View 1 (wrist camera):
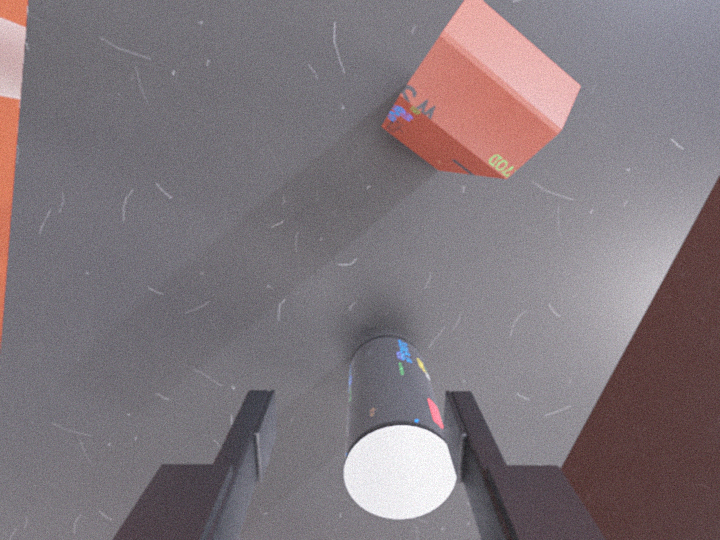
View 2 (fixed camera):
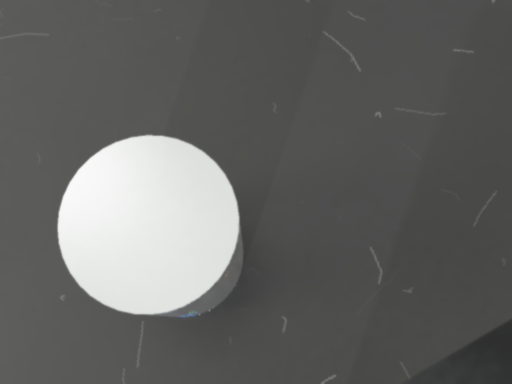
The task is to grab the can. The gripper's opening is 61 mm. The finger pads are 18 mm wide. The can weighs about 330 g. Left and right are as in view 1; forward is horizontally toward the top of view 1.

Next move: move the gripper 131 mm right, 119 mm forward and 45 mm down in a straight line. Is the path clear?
No.
